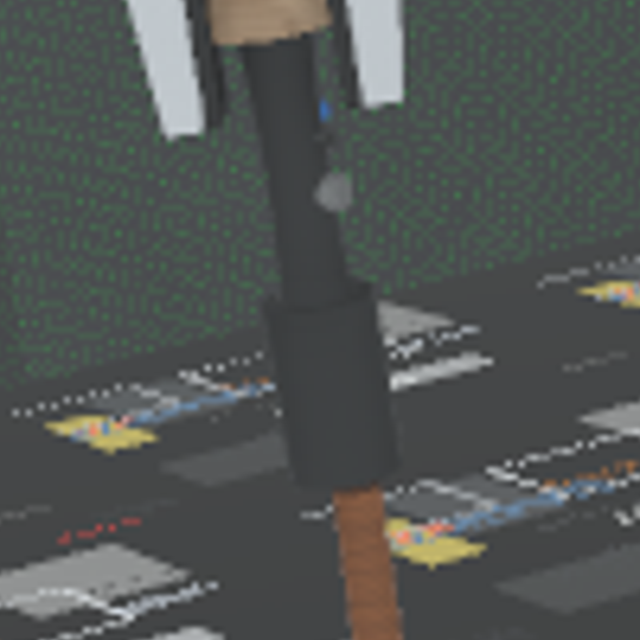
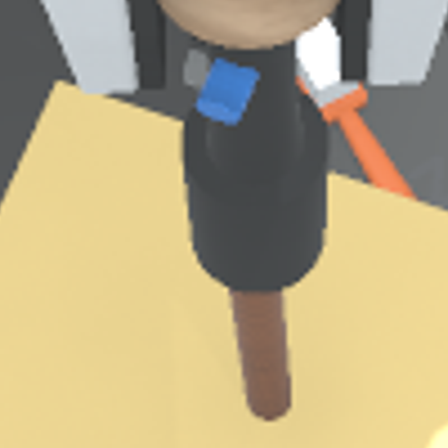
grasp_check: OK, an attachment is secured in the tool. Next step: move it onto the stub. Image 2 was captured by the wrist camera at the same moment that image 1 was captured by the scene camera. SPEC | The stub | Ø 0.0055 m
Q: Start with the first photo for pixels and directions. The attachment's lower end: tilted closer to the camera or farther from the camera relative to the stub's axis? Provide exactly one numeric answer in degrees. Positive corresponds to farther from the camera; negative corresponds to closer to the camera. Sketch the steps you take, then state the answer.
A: If it were straight, the attachment would be seen about 76° from end-on
It's seen about 73° from end-on
Its upper end leans 76 - 73 = 3° closer to the camera, so its lower end points farther from the camera
Final answer: 3
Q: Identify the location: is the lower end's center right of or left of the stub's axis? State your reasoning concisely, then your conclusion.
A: Lower end at [347, 472], stub at [356, 488]
Gap along the axis ≈ 2.1 mm
Pushed straight on, it lands at [349, 491]
Its miss has a component of 7.6 px left
Scale that way ≈ 8.99 px/mm
Offset = 7.6 / 8.99 = 0.8 mm
Final answer: Left
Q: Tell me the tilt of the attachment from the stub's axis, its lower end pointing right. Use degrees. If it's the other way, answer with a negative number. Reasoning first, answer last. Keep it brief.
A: Lower end at [347, 472]
50 mm back along its center line: [274, 35]
If it were straight, that would be at [286, 30]
The difference has a component of 12.8 px left
At about 9.1 px/mm, that's 12.8 / 9.1 = 1.4 mm
Its upper end leans asin(1.4 / 50) = 2° that way, so its lower end points right
Final answer: 2
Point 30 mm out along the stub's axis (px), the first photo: [320, 224]
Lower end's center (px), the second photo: [258, 233]
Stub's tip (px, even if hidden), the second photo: [251, 249]
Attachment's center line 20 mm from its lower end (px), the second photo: [255, 142]
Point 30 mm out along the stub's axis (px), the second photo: [236, 125]
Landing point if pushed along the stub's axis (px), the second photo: [259, 240]
